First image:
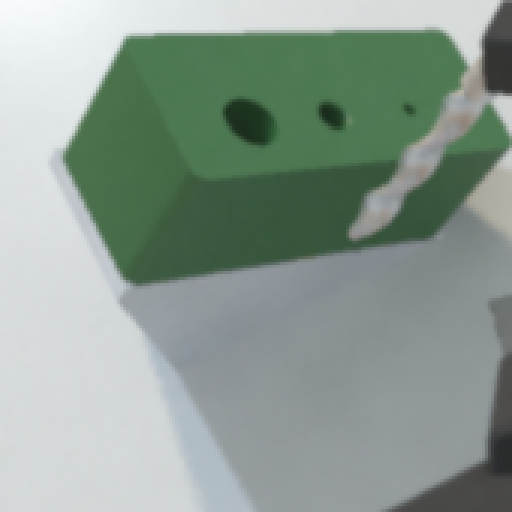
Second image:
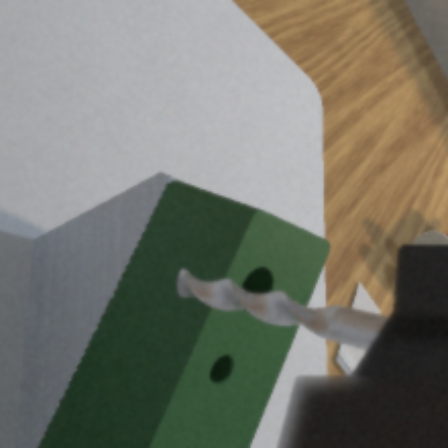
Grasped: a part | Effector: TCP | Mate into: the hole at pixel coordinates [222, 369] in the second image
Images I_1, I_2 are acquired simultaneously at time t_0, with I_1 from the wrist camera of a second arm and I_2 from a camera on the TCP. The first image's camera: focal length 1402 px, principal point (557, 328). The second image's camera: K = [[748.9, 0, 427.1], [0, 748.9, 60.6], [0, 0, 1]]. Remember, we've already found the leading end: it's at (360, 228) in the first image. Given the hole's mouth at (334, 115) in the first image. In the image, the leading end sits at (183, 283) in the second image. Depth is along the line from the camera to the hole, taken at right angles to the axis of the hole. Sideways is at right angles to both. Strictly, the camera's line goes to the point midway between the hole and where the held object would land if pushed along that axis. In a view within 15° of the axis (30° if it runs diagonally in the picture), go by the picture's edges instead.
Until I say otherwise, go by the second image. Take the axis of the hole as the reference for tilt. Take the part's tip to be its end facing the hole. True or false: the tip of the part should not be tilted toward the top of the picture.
False
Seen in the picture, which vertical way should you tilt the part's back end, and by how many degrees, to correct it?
Down, 6°
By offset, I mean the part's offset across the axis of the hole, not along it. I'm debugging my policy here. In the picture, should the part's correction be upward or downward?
Downward
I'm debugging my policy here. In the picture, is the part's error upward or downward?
Upward
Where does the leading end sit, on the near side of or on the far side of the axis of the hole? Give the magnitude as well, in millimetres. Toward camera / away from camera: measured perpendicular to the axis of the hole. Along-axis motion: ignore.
30 mm to the near side
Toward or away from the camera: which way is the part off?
Toward the camera
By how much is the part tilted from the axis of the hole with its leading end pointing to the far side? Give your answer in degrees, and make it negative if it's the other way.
6
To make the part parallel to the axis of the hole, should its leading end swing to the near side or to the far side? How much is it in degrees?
6° to the near side
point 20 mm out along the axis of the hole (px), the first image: (388, 40)
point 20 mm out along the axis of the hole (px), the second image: (287, 405)
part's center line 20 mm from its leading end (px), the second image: (253, 301)
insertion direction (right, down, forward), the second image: [-0.81, -0.13, 0.57]
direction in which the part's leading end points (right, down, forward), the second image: [-0.80, 0.02, 0.59]
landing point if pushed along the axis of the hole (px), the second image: (158, 271)
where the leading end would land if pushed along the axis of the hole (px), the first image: (339, 255)
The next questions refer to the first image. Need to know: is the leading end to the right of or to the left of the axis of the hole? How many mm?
15 mm right
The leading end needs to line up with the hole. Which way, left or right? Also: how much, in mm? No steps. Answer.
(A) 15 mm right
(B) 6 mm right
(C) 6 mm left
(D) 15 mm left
D
